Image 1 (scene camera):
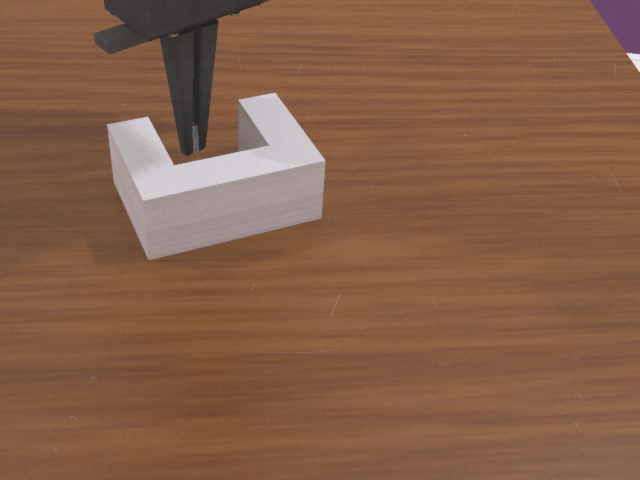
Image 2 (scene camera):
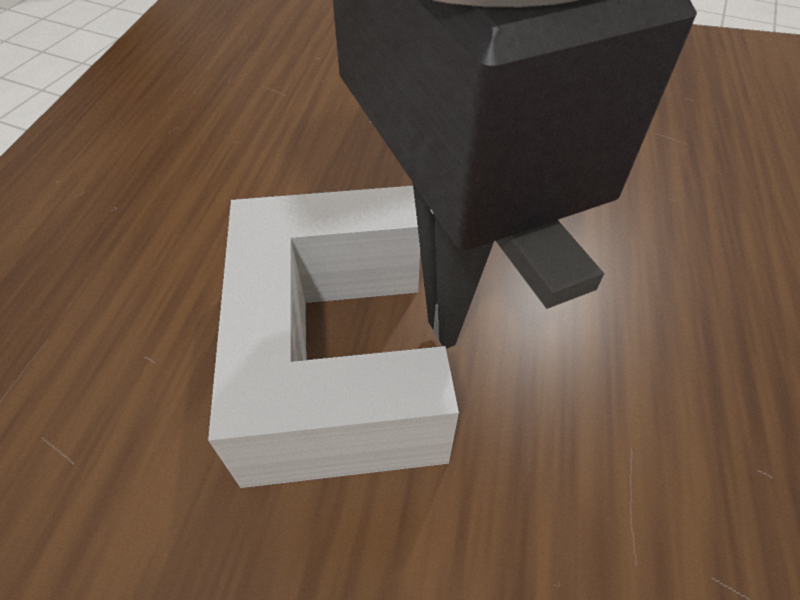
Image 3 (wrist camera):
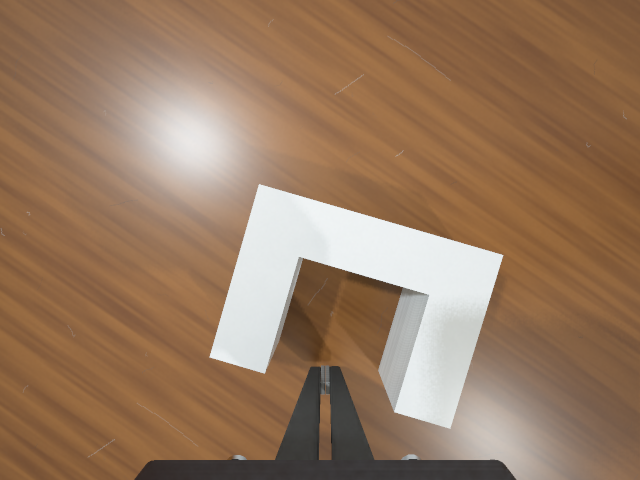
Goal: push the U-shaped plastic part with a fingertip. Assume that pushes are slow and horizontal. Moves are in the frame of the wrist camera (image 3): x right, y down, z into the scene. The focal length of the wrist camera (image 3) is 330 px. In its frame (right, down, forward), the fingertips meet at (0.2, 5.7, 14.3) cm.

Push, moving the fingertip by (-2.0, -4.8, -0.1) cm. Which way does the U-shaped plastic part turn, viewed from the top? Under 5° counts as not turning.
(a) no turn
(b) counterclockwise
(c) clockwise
c

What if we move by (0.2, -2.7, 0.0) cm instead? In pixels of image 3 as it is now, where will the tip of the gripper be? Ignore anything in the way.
(330, 307)

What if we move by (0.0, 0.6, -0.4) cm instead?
(325, 387)

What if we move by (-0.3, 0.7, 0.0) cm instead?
(317, 386)

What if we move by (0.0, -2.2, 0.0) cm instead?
(325, 319)
